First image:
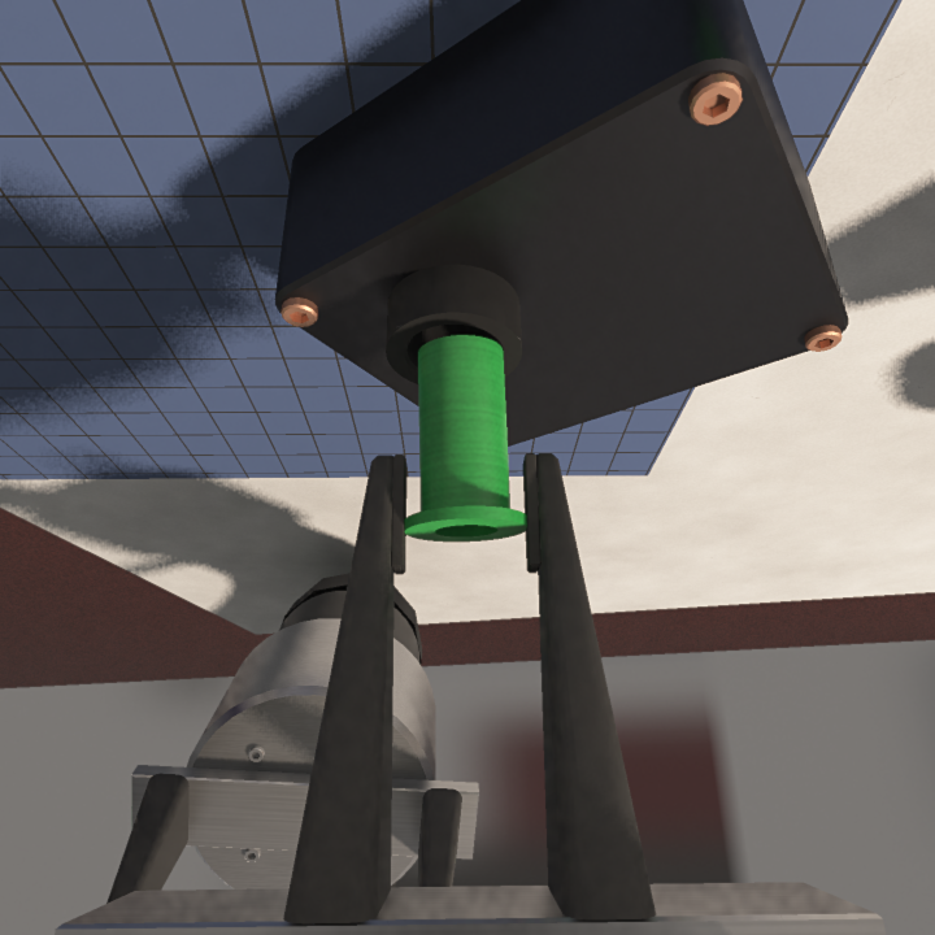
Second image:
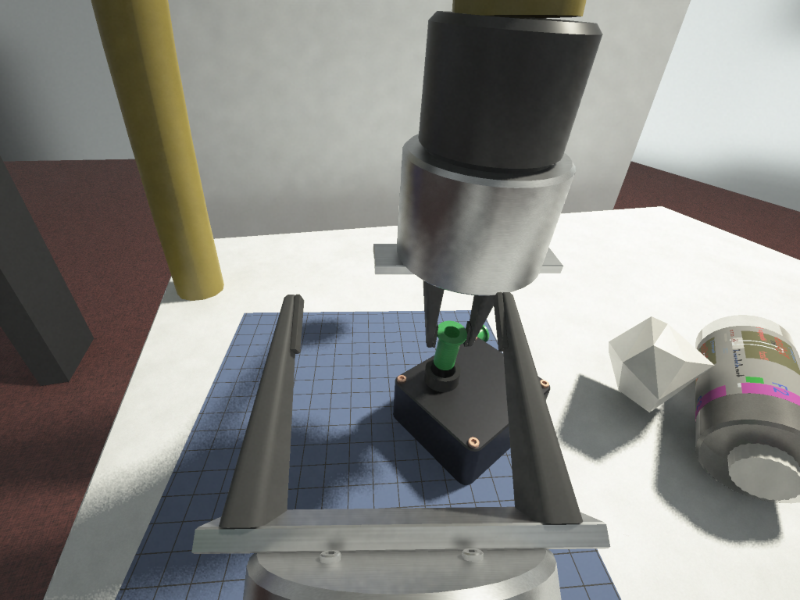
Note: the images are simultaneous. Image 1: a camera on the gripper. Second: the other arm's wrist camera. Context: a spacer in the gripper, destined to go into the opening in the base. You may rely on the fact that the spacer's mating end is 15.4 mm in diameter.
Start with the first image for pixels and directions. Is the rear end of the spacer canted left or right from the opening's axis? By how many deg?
1.3 deg right

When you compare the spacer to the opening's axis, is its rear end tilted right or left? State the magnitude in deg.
1.3 deg right

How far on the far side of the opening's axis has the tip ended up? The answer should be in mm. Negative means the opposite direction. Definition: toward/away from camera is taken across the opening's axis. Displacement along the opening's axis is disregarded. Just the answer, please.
-4.3

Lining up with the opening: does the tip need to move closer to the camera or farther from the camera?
Farther

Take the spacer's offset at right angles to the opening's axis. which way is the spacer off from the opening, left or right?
right

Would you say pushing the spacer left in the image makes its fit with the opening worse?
No

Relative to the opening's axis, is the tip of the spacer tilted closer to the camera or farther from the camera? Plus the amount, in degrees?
9.9 deg closer

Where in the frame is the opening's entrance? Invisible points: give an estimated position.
(454,354)

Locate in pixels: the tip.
(460,354)

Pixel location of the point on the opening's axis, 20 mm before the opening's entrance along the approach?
(454,449)

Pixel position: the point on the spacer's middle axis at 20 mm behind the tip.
(463,459)

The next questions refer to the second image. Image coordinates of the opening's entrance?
(443,368)

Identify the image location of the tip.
(443,361)

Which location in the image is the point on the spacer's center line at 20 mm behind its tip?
(448,344)

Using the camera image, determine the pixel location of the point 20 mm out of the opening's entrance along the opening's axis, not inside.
(446,347)

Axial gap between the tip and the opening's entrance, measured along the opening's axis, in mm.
2.8 mm

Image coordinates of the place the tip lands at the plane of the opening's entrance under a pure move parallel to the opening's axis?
(443,364)

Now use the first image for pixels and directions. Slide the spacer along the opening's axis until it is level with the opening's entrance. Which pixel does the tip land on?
(460,341)

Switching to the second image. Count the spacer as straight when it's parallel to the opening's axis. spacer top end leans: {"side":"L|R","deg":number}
{"side":"R","deg":4.1}

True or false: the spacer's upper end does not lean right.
false
